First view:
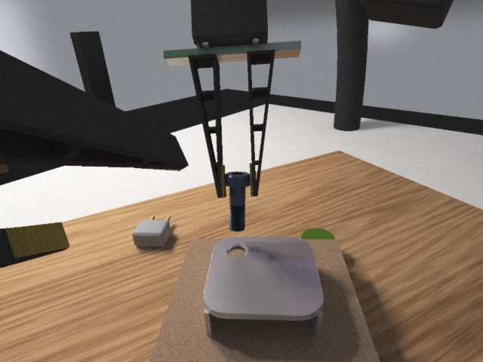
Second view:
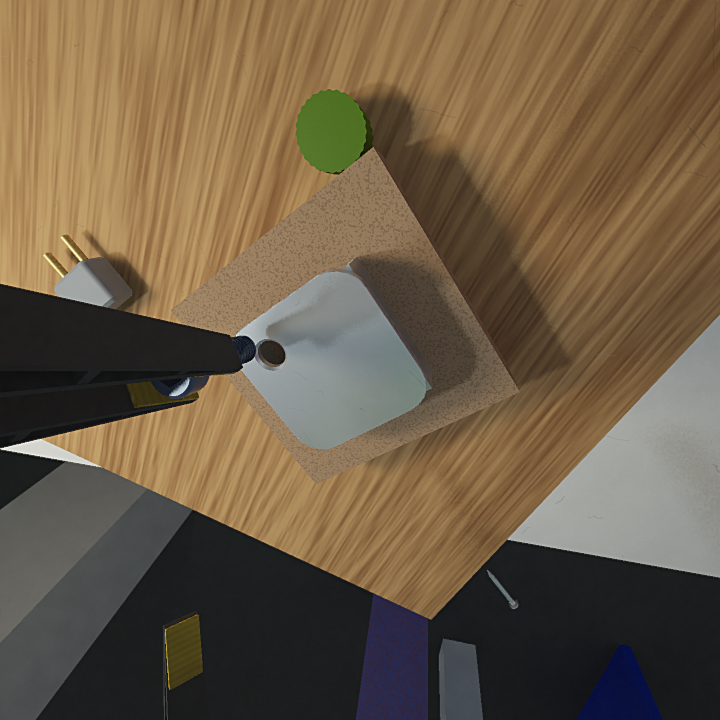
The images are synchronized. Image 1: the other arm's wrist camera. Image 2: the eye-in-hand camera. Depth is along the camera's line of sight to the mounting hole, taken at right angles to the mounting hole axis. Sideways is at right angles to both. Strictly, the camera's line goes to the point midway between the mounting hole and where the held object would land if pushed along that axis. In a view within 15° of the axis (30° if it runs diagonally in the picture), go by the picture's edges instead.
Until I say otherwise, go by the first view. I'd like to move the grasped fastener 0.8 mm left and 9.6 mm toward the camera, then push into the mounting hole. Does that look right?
Not yet. Swing the grasped fastener's tail end 3.5° left and 13.3° toward the camera, pivoting on its tip. Then make that move, and slide it straight in.
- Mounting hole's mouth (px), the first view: [237, 250]
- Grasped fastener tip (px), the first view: [237, 229]
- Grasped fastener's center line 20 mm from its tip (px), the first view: [237, 203]
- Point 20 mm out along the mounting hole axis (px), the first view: [236, 228]
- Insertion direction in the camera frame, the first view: [0.04, 0.89, 0.45]
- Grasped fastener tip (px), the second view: [244, 348]
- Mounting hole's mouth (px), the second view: [270, 355]
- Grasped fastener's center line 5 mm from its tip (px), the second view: [237, 350]
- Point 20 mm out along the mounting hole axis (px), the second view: [251, 374]
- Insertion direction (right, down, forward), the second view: [0.16, -0.39, 0.91]
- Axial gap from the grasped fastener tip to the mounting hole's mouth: 12.3 mm
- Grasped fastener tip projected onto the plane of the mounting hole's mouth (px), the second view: [256, 338]
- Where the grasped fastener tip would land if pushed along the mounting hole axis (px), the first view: [237, 242]

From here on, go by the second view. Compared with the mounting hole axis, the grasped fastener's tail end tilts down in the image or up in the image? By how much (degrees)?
13.2° up

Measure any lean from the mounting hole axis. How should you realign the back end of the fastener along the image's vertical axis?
Tilt it down
